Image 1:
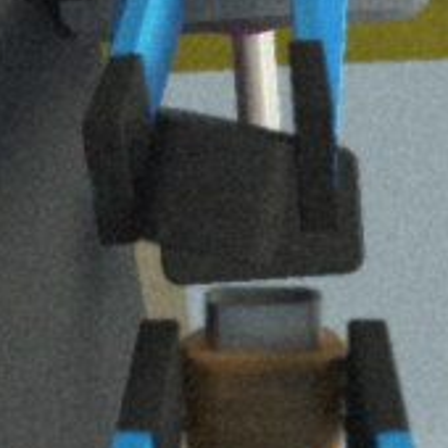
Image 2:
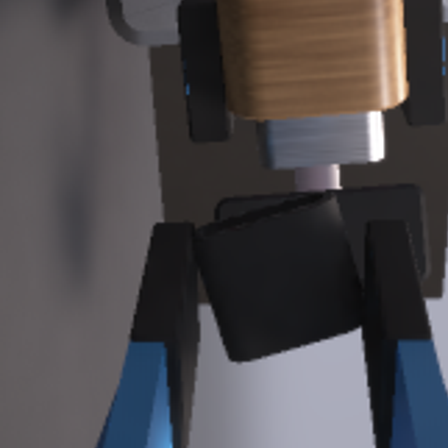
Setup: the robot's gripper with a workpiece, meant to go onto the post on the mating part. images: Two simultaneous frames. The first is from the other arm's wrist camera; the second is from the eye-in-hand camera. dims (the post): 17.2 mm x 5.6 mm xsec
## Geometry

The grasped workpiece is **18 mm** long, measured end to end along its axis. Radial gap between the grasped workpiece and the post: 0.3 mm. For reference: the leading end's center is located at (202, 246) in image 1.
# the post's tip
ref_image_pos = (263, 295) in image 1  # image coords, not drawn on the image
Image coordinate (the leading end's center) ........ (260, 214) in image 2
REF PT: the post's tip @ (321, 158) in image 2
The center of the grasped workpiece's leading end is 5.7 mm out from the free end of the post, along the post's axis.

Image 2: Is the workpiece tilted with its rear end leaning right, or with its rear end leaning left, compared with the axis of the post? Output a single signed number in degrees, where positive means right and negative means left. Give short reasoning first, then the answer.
Leading end at (260, 214)
10 mm back along its center line: (281, 281)
If it were straight, that would be at (266, 279)
The difference has a component of 15.0 px right
At about 7.21 px/mm, that's 15.0 / 7.21 = 2.1 mm
Its rear end leans asin(2.1 / 10) = 12° that way, so its leading end points left
Answer: 12

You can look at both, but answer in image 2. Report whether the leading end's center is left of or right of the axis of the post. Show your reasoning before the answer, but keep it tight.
Leading end at (260, 214), post at (321, 158)
Gap along the axis ≈ 5.7 mm
Pushed straight on, it lands at (256, 175)
Its miss has a component of 66.0 px left
Scale that way ≈ 7.37 px/mm
Offset = 66.0 / 7.37 = 9.0 mm
Answer: left

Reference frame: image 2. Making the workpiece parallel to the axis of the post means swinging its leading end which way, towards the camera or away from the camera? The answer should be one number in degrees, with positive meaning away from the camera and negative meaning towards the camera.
-11

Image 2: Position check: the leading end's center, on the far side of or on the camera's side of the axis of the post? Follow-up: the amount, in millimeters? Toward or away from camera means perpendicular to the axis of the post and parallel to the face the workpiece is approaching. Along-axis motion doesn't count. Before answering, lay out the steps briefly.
Leading end at (260, 214), post at (321, 158)
Gap along the axis ≈ 5.7 mm
Pushed straight on, it lands at (256, 175)
Its miss has a component of 11.1 px towards the camera
Scale that way ≈ 2.61 px/mm
Offset = 11.1 / 2.61 = 4.3 mm
Answer: camera's side, 4.3 mm
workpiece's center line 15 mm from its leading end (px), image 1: (223, 146)
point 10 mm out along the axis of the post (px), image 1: (263, 232)
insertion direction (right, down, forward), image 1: [0.00, 0.89, 0.46]
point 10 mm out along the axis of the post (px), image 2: (326, 224)
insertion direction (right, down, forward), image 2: [-0.09, -0.93, -0.35]
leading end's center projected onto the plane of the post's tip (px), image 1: (203, 281)

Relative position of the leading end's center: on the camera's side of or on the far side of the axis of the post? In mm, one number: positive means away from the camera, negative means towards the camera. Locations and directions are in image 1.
4.7

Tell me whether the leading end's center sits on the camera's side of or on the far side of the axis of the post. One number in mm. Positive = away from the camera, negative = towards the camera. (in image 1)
4.7
